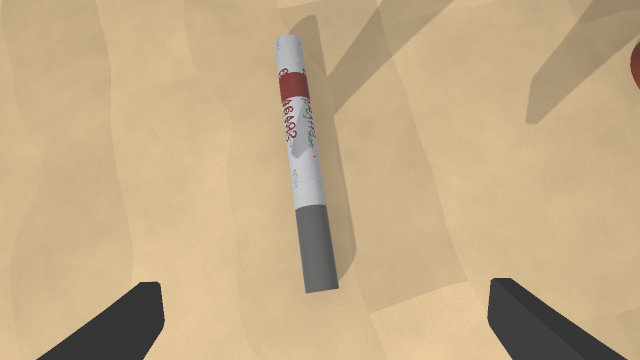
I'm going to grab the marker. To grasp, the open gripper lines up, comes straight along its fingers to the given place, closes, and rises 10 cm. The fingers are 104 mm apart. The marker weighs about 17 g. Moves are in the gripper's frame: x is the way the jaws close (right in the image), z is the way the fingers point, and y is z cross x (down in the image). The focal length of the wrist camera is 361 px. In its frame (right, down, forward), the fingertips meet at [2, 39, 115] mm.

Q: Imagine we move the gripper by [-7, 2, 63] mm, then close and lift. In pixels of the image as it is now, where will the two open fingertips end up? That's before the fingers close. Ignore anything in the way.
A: [204, 235] and [416, 232]

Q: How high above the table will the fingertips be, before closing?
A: 9 mm

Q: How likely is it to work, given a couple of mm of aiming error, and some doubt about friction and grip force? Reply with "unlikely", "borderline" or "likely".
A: likely

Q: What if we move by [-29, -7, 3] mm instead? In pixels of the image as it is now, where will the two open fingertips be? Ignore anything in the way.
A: [73, 278] and [395, 274]

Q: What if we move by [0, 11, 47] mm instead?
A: [210, 268] and [439, 265]
